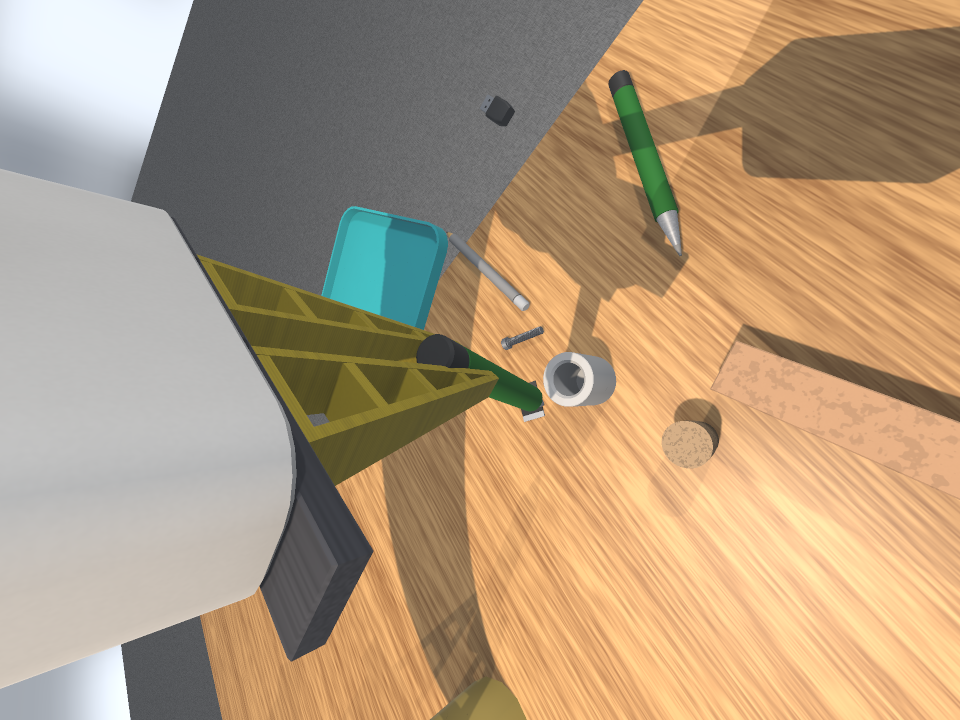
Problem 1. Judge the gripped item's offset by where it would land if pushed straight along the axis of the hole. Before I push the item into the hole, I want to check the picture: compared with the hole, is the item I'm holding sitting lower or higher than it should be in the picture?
lower

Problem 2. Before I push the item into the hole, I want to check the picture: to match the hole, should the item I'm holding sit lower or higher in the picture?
higher

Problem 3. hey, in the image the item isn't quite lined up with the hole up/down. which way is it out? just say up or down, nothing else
down

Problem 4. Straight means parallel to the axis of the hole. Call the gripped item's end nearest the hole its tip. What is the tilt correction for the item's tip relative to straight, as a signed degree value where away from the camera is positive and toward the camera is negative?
-13.6°

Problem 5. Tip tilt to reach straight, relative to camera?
13.6° toward the camera.

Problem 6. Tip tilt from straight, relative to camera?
13.6° away from the camera.

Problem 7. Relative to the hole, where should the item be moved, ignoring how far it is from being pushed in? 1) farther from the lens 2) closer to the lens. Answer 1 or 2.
2

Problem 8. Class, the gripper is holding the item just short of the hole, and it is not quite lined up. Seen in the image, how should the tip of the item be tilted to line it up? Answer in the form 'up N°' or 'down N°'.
up 8.4°

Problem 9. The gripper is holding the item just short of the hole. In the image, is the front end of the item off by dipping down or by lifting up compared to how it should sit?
down
